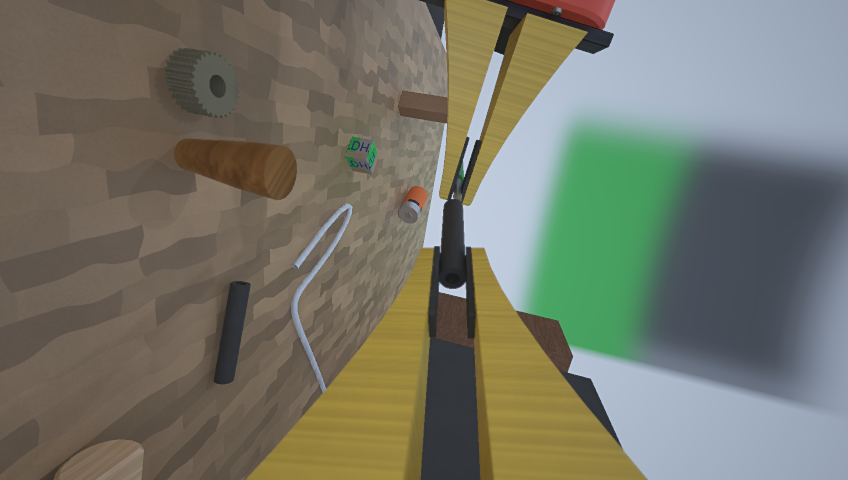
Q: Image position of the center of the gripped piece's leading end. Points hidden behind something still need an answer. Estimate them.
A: [453, 207]

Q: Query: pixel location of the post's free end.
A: [457, 201]

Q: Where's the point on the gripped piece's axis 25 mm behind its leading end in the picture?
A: [452, 234]

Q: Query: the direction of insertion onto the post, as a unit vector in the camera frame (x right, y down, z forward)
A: [0.08, -0.55, 0.83]

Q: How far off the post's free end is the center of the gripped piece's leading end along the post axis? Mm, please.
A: 10.7 mm

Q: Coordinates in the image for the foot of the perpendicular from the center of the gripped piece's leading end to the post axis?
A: [457, 211]

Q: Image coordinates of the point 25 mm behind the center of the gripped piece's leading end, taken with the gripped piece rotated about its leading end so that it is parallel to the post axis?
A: [452, 234]

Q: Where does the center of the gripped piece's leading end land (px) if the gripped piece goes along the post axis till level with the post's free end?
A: [453, 197]

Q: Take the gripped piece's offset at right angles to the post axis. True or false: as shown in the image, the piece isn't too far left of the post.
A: False

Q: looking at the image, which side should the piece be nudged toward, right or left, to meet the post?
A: right

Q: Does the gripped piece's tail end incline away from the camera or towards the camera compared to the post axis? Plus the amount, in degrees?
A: 0.0°

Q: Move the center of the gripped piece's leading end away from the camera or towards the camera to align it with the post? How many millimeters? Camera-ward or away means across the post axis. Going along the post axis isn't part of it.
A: 2.1 mm away

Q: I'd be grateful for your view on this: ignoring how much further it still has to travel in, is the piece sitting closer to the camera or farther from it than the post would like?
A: closer
